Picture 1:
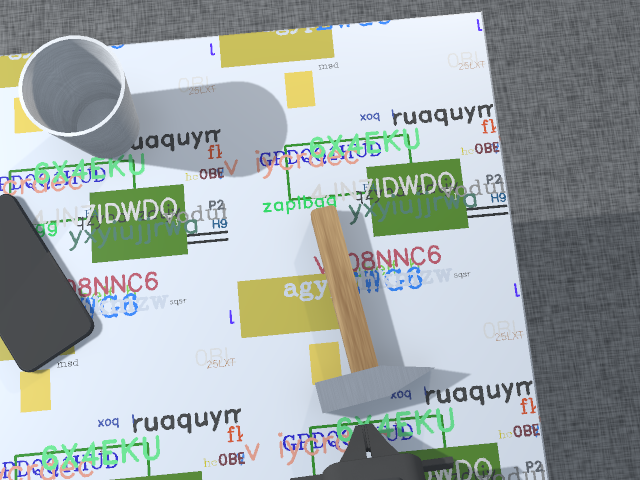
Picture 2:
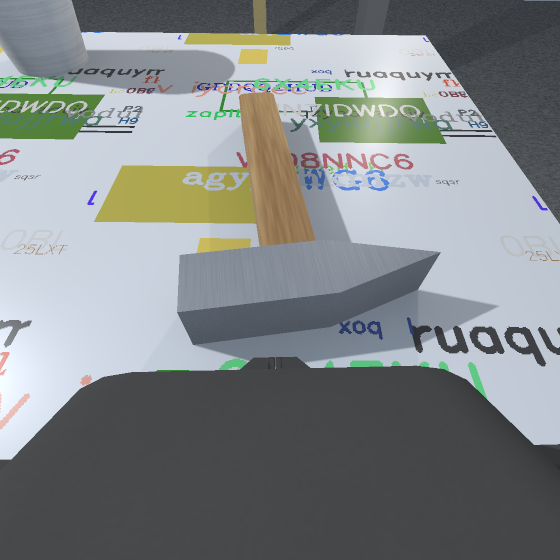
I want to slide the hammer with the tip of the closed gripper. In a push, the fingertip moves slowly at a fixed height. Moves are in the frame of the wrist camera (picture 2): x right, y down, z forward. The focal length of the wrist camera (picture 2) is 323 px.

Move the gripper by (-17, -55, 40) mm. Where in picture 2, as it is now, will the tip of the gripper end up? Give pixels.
(240, 225)

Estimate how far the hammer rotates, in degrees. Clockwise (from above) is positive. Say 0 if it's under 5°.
42

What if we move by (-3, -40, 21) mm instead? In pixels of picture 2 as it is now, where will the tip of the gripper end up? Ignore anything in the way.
(267, 255)

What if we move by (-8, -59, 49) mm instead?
(260, 221)

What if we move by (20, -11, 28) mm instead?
(321, 321)
